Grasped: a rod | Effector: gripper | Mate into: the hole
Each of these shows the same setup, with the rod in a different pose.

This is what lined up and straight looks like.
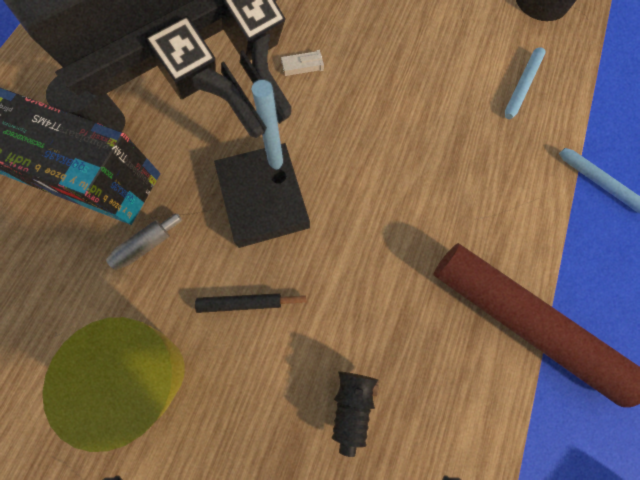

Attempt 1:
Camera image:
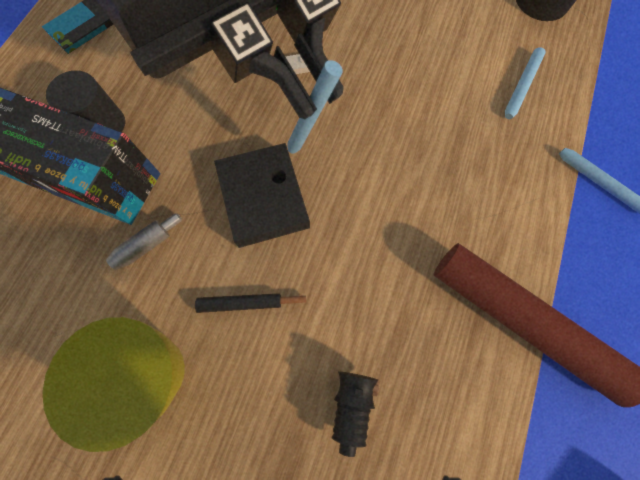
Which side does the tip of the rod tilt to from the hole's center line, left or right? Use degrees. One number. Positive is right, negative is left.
-19

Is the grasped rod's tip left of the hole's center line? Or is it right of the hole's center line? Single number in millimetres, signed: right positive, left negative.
+9
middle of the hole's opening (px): x=278, y=176

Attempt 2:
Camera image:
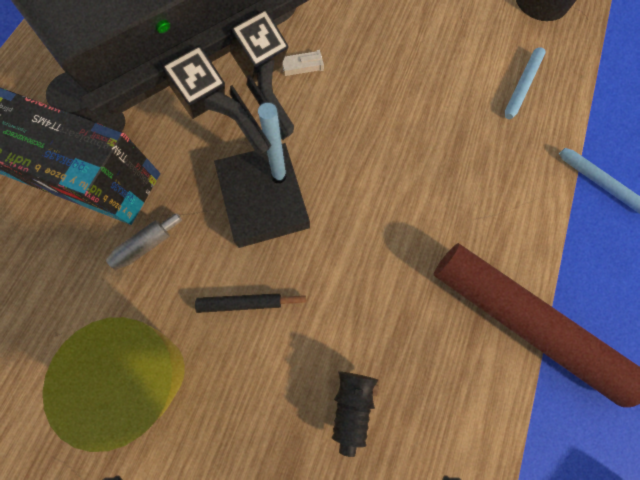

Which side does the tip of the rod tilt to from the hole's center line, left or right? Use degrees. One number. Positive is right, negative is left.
0

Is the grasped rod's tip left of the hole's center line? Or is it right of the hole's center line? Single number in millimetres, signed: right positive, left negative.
0
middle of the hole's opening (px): x=278, y=176
